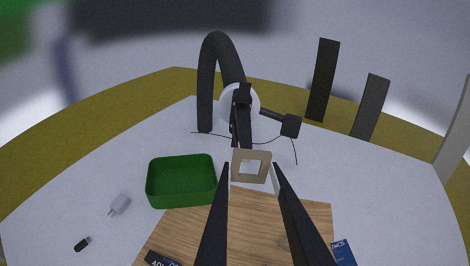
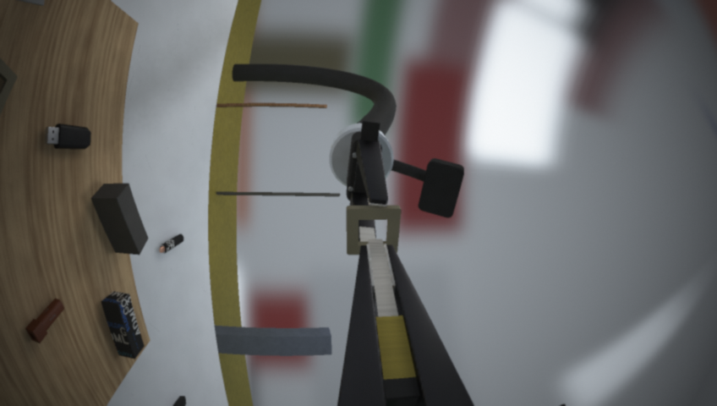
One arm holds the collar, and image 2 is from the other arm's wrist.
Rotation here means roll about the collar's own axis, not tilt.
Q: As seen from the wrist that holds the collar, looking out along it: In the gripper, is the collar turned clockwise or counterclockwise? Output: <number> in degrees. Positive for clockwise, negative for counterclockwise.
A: 6
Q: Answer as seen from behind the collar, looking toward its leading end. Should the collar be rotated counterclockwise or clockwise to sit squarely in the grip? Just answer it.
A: counterclockwise
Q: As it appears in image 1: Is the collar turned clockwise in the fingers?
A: yes
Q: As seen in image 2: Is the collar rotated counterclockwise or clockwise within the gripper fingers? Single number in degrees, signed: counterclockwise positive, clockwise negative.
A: 6
